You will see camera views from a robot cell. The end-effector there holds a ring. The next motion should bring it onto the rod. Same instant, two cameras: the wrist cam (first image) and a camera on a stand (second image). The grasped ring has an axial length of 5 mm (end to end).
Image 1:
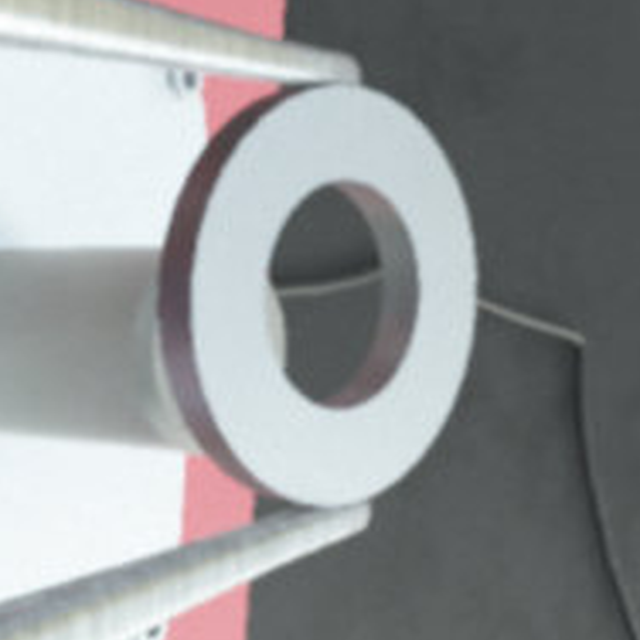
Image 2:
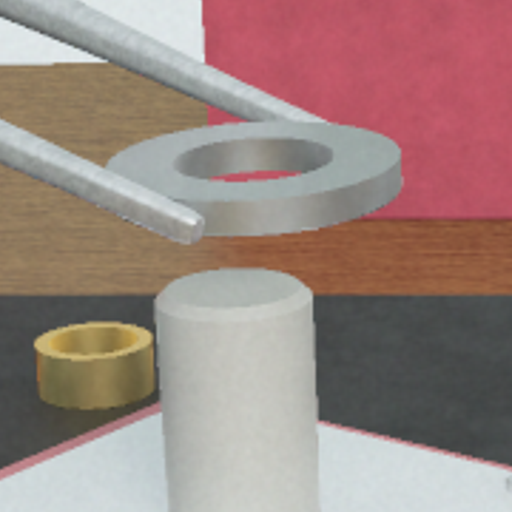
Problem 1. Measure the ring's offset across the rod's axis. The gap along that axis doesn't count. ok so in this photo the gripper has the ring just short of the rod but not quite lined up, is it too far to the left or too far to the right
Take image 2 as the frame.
too far to the right
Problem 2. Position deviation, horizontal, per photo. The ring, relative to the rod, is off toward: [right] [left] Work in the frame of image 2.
Right
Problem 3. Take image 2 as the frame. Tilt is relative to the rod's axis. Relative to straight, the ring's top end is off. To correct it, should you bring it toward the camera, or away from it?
away
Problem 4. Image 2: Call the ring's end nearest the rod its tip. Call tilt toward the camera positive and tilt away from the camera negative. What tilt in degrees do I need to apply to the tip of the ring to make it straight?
+2°
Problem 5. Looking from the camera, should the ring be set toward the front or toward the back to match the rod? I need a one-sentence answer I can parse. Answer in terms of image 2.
It should be set toward the front.
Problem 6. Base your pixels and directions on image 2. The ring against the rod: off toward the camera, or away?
away
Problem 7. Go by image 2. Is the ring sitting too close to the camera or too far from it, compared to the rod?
Too far
